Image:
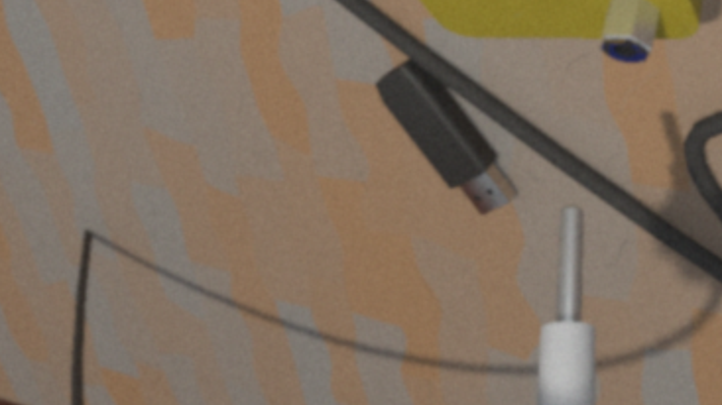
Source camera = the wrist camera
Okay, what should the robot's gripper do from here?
Tilt the held component's tail end 11° left and 2° farther from the camera, pivoting on its leading end. Shift the held component 3 mm right and 2 mm farther from the camera. Then slide it straight in.
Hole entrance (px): (624, 50)
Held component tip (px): (571, 207)
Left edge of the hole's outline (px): (613, 48)
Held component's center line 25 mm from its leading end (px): (566, 382)
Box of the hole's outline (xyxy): [613, 44, 636, 56]
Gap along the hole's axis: 32 mm
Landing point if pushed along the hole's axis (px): (608, 42)
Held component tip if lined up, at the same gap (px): (590, 216)
